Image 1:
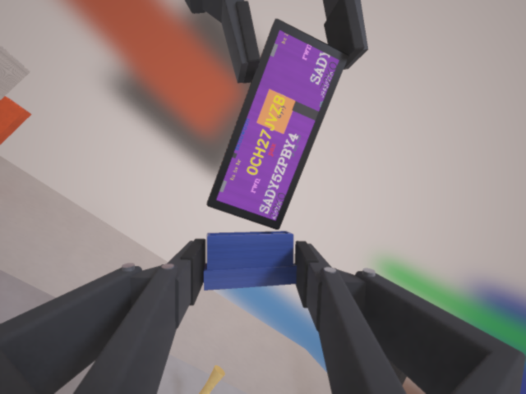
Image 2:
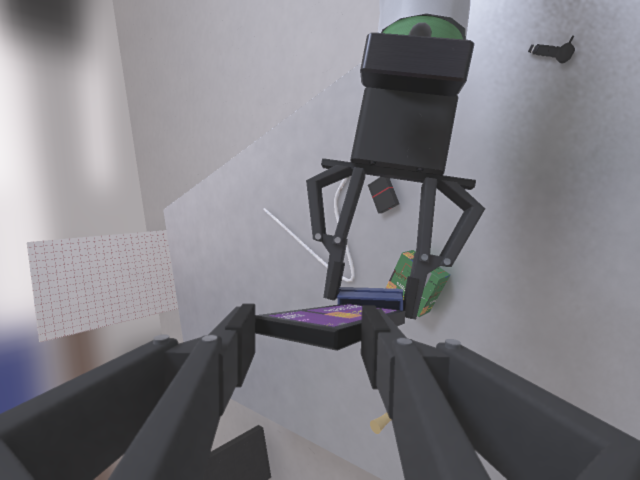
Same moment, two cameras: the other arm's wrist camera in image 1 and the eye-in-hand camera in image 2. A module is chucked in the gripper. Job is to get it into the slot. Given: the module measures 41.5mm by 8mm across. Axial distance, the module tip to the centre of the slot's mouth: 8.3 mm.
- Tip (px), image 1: [242, 217]
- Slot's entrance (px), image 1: [249, 233]
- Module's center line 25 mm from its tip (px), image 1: [259, 174]
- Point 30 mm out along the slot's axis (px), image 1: [249, 177]
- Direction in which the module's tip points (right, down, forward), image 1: [-0.36, 0.93, 0.09]
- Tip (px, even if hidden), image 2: [374, 312]
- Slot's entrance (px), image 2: [369, 305]
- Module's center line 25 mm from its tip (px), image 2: [360, 316]
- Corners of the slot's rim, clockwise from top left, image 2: [339, 298], [400, 300], [400, 313], [339, 310]
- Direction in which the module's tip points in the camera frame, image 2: [0.51, 0.13, 0.85]
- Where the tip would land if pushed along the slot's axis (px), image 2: [374, 309]
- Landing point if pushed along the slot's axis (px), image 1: [242, 232]

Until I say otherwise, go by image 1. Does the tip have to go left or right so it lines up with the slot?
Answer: Right

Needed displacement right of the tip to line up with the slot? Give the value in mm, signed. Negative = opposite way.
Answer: 4.0

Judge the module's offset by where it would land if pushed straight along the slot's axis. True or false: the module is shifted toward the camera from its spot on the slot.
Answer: False

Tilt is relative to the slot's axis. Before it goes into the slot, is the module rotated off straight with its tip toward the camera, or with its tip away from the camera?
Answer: It's rotated with its tip away from the camera.

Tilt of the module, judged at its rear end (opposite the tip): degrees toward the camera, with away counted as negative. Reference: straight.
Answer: 7°

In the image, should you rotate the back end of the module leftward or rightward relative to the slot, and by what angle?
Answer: Leftward, 21°
